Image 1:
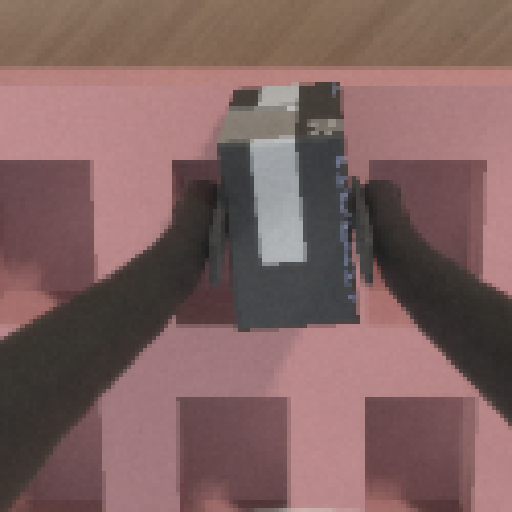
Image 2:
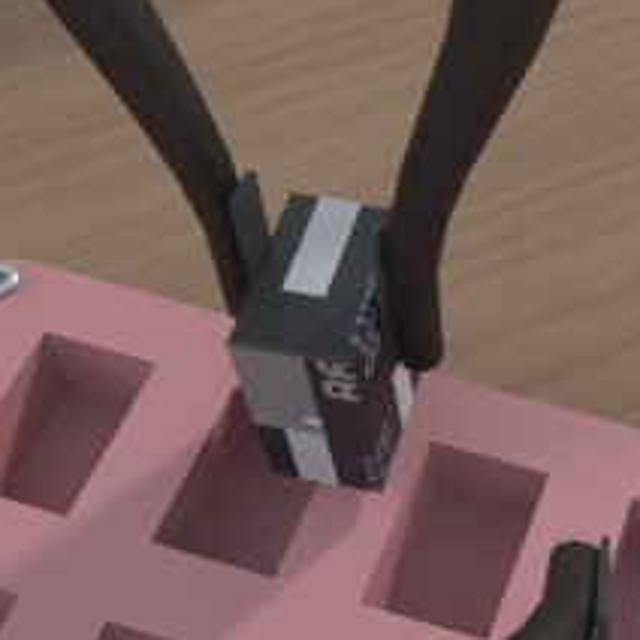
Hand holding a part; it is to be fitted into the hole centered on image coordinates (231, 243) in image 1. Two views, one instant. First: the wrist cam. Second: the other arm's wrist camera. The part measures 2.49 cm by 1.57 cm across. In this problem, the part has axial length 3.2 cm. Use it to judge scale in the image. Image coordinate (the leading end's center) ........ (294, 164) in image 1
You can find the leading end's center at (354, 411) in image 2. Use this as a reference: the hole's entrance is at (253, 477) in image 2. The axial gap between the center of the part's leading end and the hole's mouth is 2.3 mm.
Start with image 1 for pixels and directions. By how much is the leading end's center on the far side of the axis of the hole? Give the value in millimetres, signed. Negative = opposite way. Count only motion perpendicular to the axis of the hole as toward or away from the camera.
-14.0
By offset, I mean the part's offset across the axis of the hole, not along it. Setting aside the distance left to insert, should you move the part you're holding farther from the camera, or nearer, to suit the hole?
Farther
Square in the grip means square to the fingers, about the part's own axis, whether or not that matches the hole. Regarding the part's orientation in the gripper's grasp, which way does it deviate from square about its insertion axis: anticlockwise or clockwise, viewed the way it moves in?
Anticlockwise
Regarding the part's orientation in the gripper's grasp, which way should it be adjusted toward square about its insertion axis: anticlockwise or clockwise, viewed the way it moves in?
Clockwise
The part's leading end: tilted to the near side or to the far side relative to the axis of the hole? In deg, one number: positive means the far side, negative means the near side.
-1.0
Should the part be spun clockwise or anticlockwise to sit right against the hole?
clockwise
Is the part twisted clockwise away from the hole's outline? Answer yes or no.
No
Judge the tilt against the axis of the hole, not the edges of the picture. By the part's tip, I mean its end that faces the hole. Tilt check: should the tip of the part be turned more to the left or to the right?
left
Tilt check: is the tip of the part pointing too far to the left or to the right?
right
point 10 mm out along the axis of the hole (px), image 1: (228, 266)
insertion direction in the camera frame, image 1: [0.00, -0.21, 0.98]
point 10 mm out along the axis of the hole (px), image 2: (241, 439)
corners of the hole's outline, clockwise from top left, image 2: (235, 385), (350, 417), (273, 578), (149, 541)
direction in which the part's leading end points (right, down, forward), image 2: [-0.03, 0.53, 0.85]
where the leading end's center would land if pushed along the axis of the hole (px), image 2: (355, 420)
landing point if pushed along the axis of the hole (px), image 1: (294, 160)
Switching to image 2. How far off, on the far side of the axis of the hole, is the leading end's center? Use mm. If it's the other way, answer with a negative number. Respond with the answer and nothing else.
5.4
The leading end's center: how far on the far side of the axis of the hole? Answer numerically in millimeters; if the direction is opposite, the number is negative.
5.4
